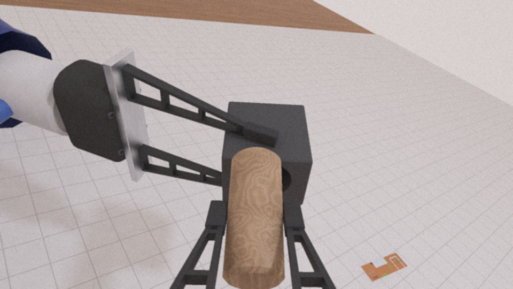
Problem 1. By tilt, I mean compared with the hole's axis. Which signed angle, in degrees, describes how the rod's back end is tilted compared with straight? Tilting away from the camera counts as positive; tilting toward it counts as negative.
+8°
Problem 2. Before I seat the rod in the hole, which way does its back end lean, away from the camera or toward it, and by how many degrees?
Away from the camera, by 8 degrees.
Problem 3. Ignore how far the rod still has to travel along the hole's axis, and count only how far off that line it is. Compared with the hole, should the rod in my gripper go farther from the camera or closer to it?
It should go farther from the camera.
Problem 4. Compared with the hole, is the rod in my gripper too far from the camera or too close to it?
It's too close to the camera.
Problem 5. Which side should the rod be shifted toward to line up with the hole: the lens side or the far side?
the far side
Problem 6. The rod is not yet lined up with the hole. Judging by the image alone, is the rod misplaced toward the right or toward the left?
Toward the left
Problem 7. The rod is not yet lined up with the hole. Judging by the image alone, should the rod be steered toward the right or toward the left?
Toward the right
